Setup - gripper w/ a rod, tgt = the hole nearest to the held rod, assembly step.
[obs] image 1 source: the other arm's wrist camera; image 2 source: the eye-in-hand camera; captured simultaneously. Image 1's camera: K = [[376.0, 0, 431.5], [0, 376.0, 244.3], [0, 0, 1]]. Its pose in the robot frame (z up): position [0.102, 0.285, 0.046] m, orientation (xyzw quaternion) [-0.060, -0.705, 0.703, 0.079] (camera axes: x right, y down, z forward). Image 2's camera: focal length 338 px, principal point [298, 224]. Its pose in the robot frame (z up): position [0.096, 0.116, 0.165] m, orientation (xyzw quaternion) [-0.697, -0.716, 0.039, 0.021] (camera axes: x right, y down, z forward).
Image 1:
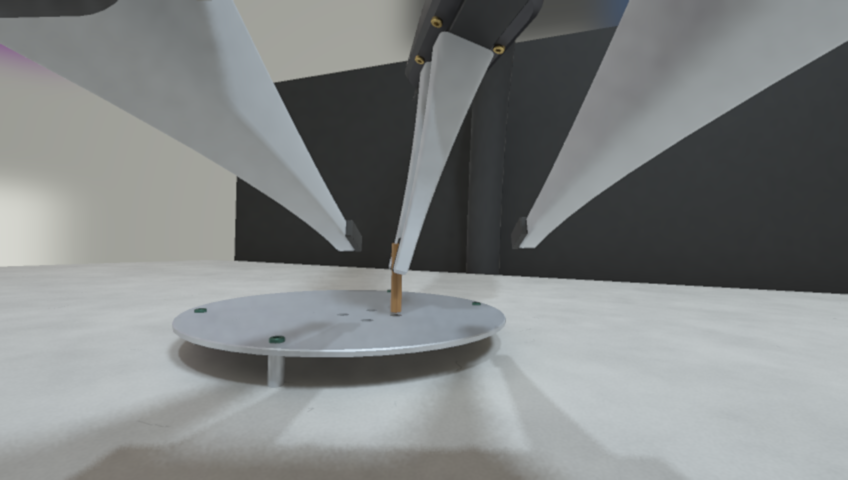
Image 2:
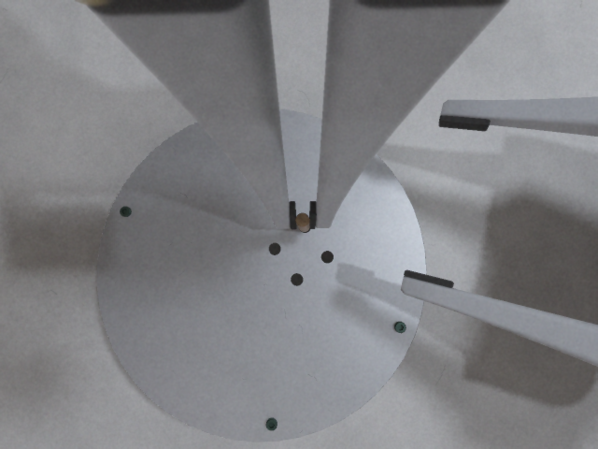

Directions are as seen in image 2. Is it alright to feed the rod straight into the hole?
Yes. It's lined up and straight, so push it straight in.
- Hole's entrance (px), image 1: [396, 315]
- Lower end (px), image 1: [395, 311]
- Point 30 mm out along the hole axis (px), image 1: [397, 249]
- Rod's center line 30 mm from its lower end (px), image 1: [397, 245]
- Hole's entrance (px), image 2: [304, 226]
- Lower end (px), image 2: [304, 226]
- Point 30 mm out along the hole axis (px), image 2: [304, 220]
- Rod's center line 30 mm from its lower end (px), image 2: [302, 220]
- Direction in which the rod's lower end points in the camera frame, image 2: [0.04, 0.08, 1.00]
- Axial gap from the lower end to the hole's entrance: 1.5 mm
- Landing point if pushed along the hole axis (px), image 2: [304, 226]
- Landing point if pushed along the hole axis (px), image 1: [395, 315]
